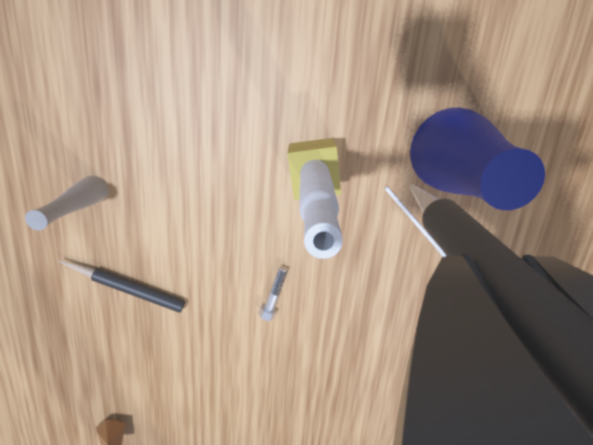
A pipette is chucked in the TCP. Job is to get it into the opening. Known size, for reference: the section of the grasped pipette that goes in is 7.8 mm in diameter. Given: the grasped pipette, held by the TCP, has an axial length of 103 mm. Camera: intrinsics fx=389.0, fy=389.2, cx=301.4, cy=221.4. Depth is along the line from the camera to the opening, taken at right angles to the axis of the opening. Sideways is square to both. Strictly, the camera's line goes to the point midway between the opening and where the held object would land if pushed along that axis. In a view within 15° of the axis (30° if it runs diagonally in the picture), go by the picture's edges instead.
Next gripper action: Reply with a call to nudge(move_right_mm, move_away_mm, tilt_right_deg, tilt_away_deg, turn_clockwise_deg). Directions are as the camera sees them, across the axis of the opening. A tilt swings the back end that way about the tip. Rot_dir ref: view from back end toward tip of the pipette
nudge(-37.2, 7.2, 0, -2, 0)
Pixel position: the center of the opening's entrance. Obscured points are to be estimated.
[323, 241]
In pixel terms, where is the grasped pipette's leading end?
[411, 186]
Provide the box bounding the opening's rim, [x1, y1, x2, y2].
[312, 231, 334, 250]
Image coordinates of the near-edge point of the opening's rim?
[318, 232]
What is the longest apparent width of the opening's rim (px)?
21 px
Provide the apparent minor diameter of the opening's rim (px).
19 px
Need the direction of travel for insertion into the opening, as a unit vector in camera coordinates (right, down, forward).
[0.00, -0.35, 0.94]
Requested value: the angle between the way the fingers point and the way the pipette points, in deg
12°
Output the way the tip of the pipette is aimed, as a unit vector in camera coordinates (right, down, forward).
[-0.02, -0.38, 0.93]
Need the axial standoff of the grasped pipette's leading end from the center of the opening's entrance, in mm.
5 mm
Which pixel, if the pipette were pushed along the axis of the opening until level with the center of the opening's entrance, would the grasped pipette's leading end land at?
[408, 183]
